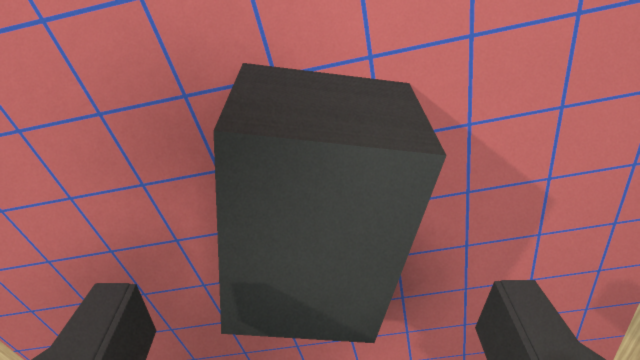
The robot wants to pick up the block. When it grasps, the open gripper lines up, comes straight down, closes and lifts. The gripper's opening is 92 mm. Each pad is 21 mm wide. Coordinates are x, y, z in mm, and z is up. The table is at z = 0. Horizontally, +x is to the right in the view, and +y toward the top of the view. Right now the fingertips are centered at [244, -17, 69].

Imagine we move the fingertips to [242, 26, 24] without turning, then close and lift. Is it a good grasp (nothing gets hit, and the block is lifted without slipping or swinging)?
Yes.
